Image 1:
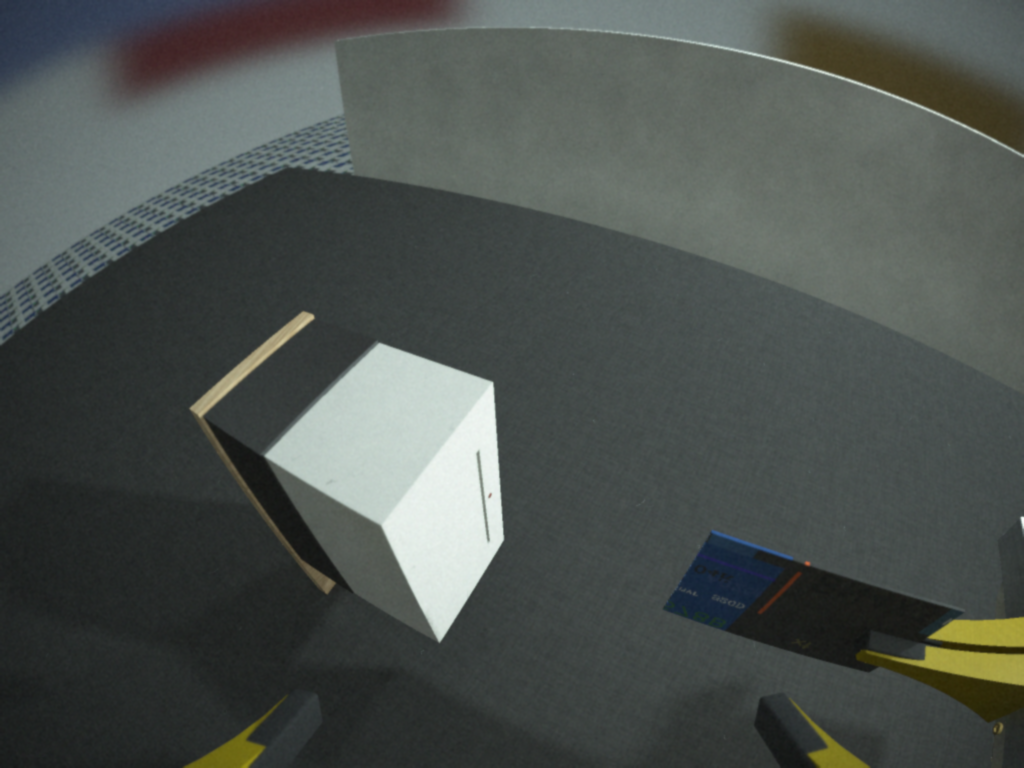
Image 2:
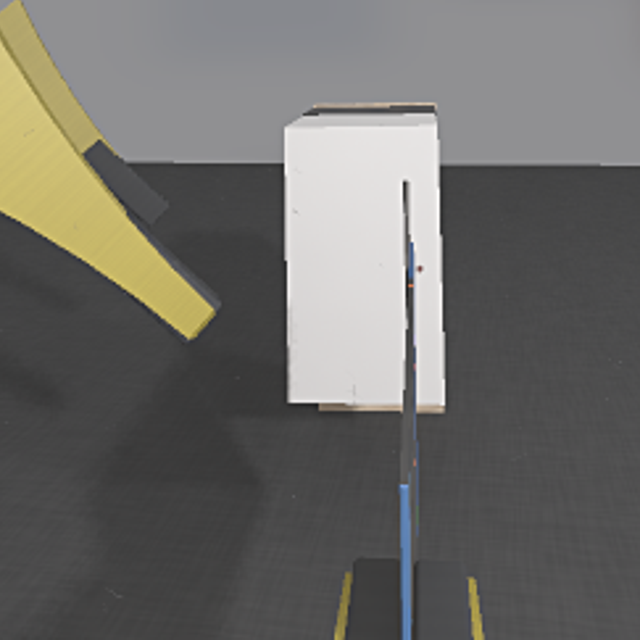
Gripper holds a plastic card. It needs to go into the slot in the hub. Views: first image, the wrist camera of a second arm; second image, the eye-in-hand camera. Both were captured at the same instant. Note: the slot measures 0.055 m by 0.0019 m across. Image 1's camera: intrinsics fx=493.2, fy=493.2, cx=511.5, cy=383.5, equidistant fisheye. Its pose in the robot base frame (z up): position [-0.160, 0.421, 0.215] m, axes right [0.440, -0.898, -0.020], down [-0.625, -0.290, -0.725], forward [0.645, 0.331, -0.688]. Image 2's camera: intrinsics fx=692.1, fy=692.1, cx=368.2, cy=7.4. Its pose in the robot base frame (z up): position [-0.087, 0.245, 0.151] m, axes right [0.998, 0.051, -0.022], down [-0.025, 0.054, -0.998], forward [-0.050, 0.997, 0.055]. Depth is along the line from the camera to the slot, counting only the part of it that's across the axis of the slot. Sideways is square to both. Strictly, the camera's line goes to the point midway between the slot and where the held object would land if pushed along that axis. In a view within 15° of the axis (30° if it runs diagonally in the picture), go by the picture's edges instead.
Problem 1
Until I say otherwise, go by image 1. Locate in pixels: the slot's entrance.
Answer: (483, 503)
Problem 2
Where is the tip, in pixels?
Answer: (683, 576)
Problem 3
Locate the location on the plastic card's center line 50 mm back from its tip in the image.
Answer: (826, 622)
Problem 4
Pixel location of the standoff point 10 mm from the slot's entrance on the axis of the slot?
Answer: (511, 515)
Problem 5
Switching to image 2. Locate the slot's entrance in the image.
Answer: (408, 268)
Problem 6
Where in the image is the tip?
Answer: (413, 365)
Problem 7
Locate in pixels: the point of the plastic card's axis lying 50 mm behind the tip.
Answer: (411, 520)
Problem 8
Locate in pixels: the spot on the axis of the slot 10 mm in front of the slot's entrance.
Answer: (407, 279)
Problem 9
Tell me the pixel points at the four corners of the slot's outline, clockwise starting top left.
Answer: (402, 182), (408, 182), (413, 356), (407, 355)
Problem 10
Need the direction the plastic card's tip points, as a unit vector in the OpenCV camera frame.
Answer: [0.07, 0.05, 1.00]
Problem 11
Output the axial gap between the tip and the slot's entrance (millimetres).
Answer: 66.9 mm
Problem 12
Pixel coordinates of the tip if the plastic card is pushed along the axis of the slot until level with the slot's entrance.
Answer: (415, 268)
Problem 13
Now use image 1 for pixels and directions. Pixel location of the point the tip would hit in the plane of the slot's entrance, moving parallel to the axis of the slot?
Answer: (487, 498)
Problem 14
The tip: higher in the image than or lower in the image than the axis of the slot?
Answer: Higher
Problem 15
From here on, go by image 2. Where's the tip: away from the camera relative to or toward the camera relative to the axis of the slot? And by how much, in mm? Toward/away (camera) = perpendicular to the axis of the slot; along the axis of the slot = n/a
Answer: Toward, 0.1 mm
